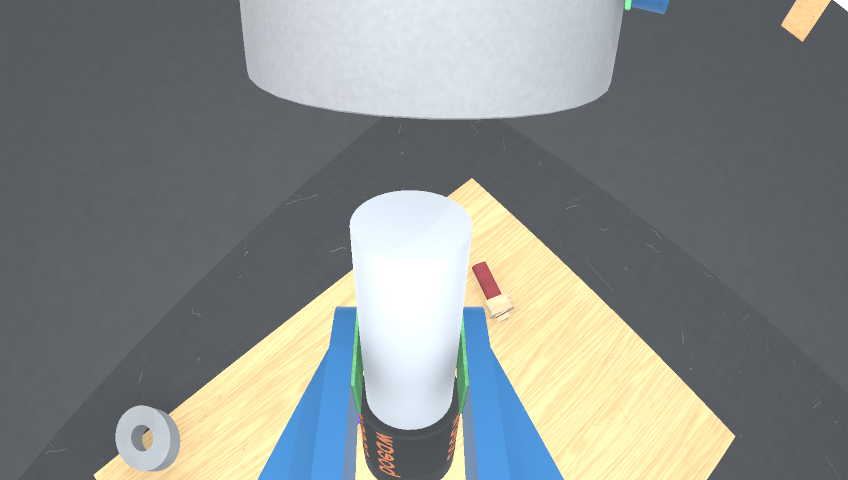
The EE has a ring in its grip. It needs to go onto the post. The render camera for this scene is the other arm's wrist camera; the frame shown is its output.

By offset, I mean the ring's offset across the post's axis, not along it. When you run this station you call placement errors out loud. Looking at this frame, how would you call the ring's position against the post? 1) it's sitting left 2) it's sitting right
2

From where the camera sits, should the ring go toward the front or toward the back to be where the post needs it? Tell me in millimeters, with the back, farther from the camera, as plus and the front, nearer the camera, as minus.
-7.0 mm
